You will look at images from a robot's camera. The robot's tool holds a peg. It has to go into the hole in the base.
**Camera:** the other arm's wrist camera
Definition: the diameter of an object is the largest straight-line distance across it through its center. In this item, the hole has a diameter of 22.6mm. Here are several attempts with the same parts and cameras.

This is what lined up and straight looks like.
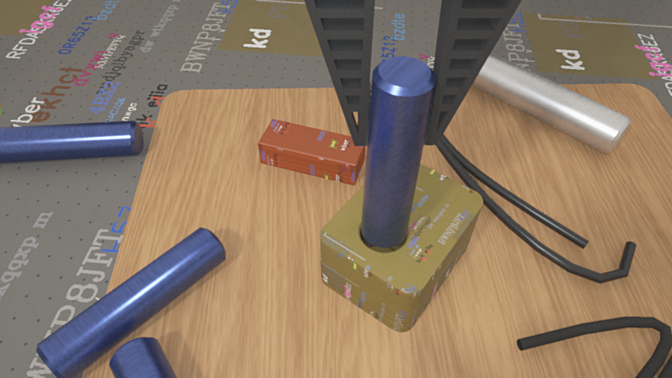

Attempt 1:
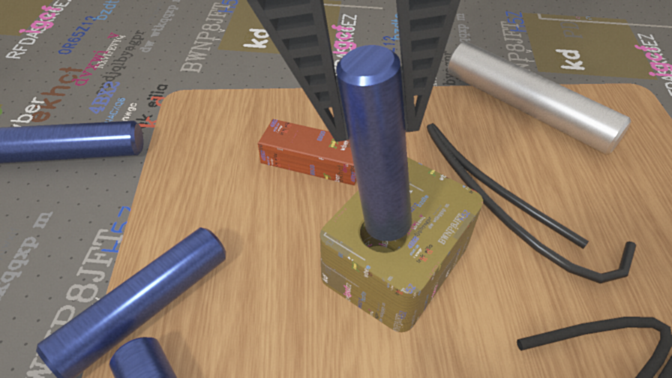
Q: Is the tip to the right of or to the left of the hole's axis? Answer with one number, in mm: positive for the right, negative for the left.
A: 1.9
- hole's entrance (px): (383, 231)

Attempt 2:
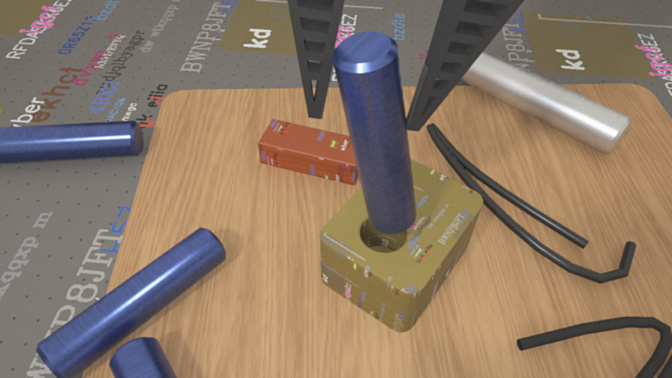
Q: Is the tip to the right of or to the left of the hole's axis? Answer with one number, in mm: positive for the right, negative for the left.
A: 3.3
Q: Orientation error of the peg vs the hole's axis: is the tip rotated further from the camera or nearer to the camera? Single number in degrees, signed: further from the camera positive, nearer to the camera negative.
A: 2
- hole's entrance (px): (383, 231)

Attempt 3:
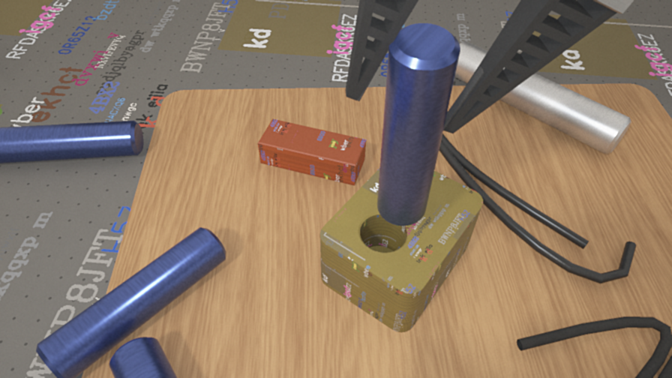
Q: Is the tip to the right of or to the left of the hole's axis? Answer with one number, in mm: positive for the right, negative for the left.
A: 6.3
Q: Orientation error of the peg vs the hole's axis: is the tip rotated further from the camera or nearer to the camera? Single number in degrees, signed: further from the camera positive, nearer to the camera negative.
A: 5
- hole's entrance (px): (383, 231)

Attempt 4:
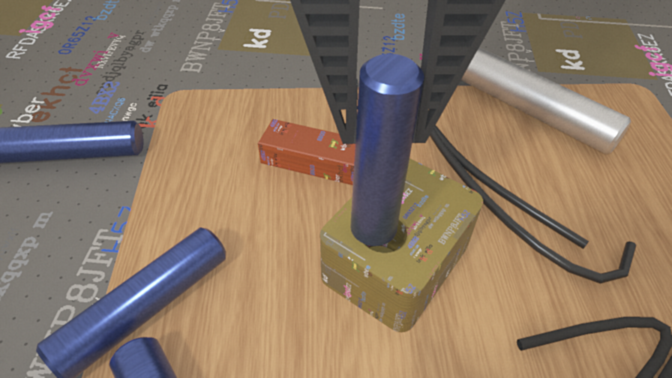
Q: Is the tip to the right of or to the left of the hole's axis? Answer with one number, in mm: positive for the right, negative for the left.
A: -4.9
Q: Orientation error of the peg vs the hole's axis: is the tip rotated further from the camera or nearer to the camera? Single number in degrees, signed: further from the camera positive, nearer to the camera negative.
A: 0
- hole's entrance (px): (383, 231)

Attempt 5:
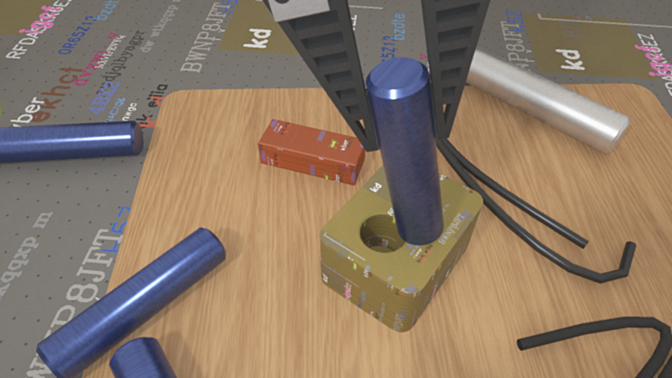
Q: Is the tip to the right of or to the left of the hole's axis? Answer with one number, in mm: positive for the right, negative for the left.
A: 16.8
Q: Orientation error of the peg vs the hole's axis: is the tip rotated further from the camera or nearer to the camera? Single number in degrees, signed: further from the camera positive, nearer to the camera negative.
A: 3
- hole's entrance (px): (383, 231)

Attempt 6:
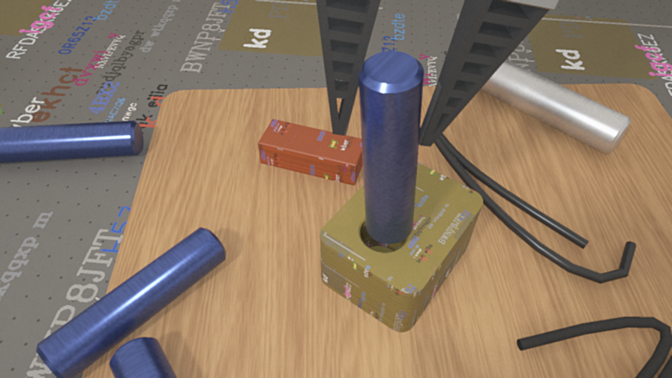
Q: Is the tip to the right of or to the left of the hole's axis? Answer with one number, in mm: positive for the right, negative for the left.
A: 2.3
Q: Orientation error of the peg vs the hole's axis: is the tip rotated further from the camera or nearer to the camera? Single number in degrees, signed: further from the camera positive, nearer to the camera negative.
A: 2
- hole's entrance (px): (383, 231)

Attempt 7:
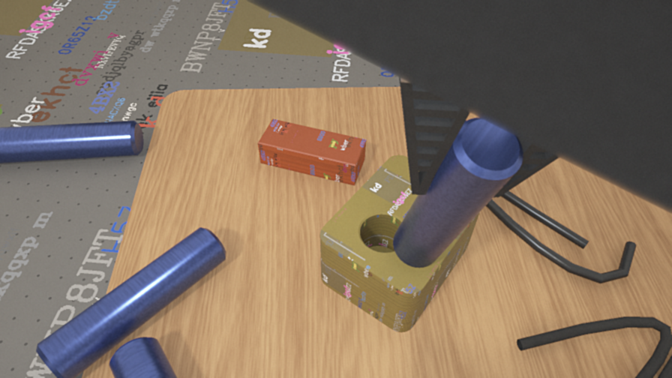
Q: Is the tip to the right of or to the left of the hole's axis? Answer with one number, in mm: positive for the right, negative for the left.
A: 15.7
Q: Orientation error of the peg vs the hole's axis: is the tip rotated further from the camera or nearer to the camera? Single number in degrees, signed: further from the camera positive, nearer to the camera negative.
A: 14
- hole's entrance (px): (383, 231)
